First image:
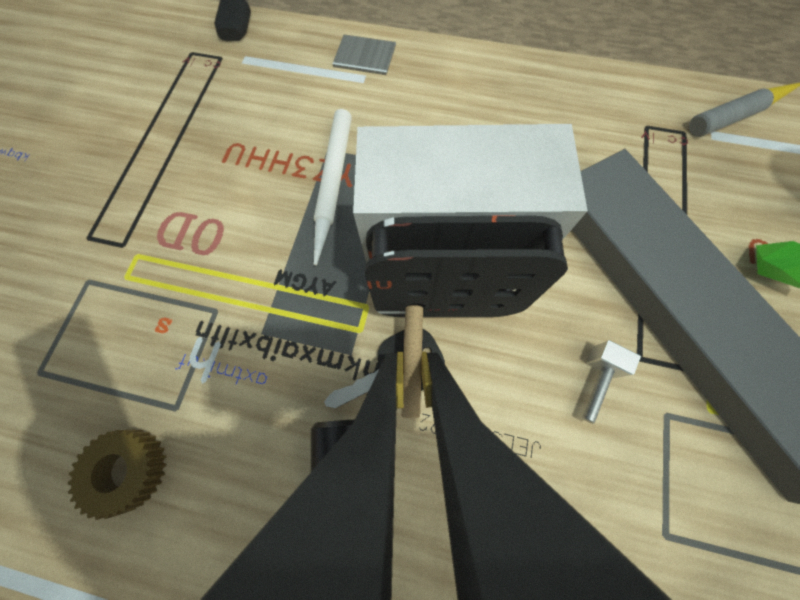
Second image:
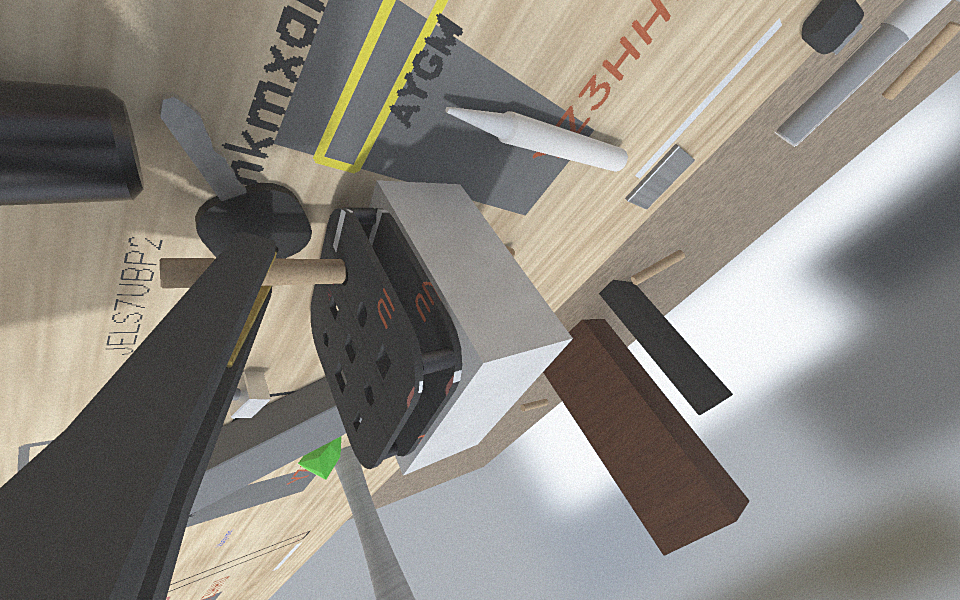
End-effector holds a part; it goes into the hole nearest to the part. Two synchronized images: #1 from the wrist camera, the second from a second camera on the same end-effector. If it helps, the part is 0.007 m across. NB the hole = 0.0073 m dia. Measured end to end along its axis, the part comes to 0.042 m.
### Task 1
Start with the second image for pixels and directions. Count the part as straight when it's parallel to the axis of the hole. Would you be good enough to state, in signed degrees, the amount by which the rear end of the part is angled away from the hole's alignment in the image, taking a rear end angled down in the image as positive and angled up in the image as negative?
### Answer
-4°
